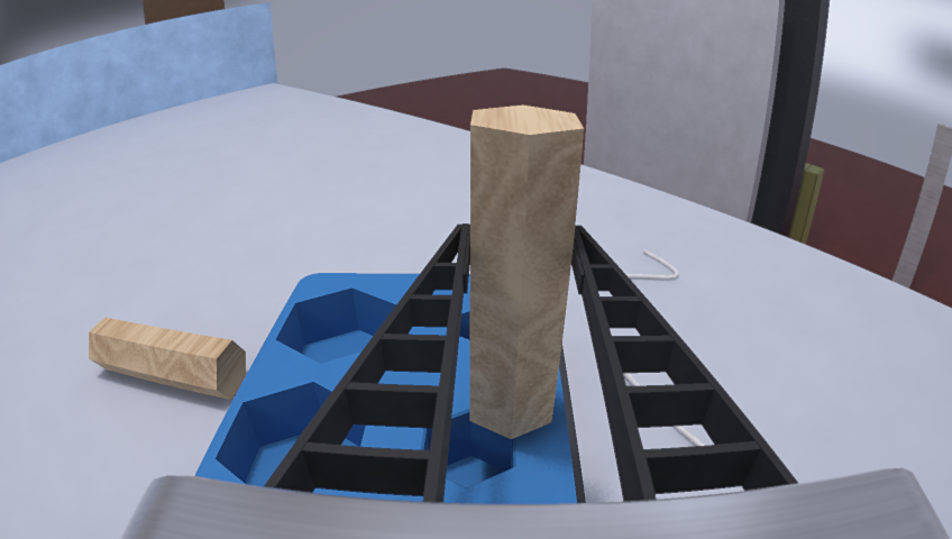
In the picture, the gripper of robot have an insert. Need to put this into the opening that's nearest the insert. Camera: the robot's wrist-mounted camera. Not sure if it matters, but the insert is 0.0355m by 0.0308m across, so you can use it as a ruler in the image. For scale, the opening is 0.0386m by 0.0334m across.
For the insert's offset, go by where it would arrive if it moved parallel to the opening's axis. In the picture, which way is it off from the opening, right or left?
right
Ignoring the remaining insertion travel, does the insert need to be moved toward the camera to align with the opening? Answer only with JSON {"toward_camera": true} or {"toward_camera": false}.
{"toward_camera": true}
